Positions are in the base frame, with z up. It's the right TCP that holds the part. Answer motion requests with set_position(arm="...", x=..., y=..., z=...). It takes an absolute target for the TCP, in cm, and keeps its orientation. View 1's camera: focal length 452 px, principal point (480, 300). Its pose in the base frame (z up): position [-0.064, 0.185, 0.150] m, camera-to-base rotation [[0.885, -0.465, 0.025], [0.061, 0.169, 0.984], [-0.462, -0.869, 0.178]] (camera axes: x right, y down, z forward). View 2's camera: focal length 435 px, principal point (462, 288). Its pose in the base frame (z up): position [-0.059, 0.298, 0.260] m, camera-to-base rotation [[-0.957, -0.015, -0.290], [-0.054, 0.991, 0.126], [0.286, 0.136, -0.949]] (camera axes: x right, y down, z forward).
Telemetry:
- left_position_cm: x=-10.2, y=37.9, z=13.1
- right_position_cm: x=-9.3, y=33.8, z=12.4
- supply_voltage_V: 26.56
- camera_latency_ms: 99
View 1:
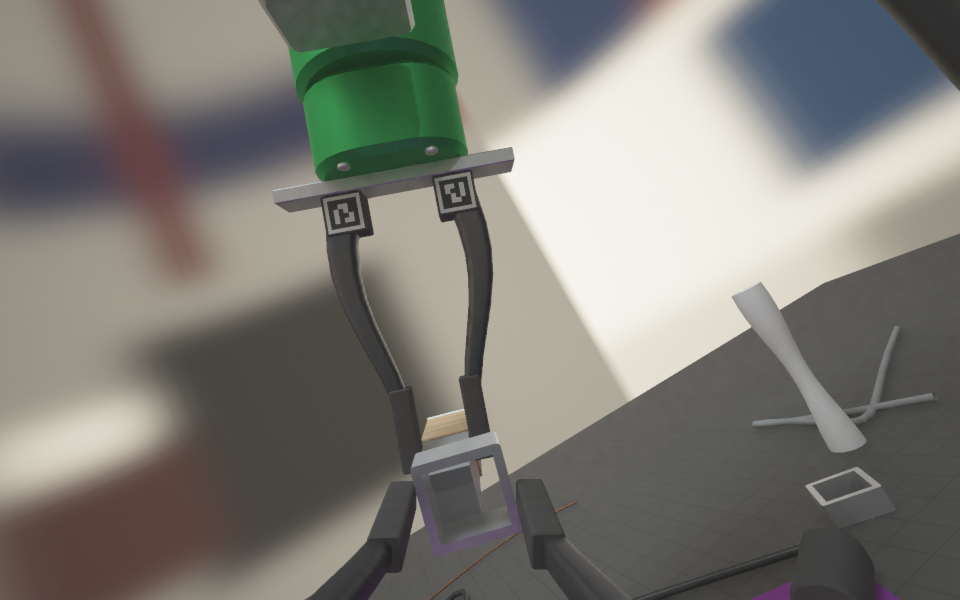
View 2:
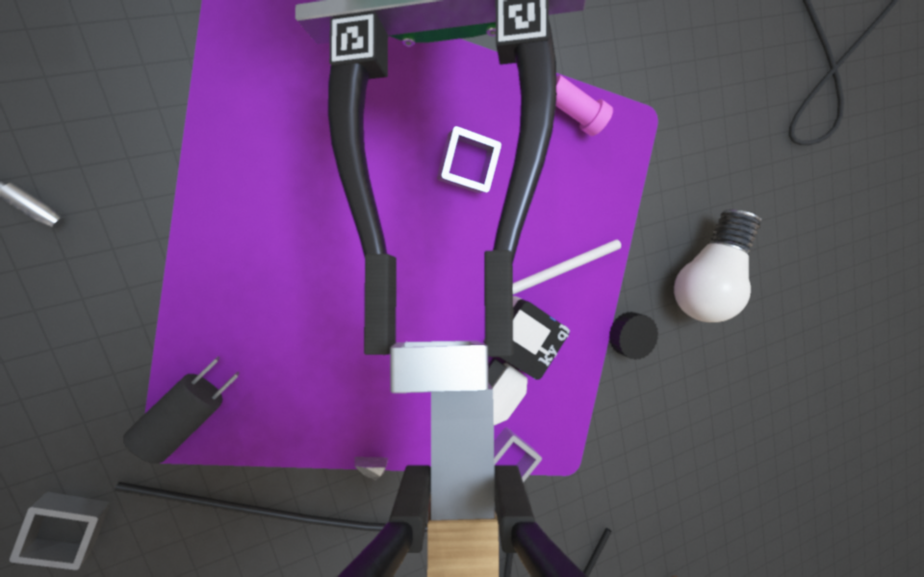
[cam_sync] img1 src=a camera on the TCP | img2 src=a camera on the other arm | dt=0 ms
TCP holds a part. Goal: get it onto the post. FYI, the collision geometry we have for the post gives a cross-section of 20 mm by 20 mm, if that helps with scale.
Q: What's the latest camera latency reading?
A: 99 ms
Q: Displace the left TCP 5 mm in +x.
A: set_position(arm="left", x=-9.7, y=37.9, z=13.1)
